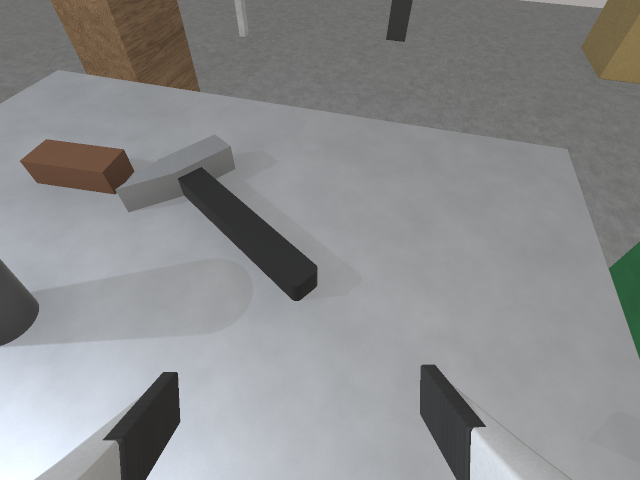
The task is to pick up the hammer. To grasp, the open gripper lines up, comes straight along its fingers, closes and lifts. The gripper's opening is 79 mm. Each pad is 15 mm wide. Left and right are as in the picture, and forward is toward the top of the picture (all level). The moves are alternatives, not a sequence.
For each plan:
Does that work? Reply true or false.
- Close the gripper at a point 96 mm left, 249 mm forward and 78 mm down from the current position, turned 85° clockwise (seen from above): false
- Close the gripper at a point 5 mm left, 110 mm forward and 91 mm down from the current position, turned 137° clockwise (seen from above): false
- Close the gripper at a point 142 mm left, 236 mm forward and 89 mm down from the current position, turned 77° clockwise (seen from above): false
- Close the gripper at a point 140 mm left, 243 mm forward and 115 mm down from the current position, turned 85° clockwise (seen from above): true
